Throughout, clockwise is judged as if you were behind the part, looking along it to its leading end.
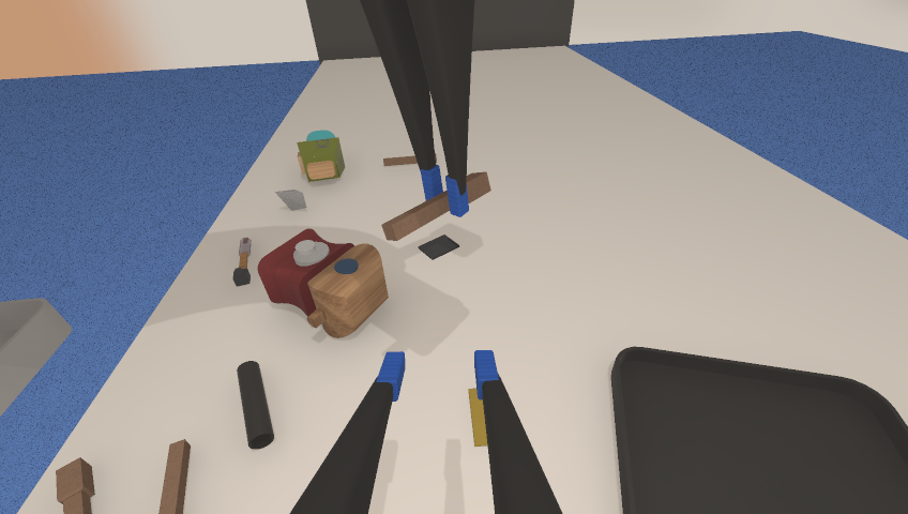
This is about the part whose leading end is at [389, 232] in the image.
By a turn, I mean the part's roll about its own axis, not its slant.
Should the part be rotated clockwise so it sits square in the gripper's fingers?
no
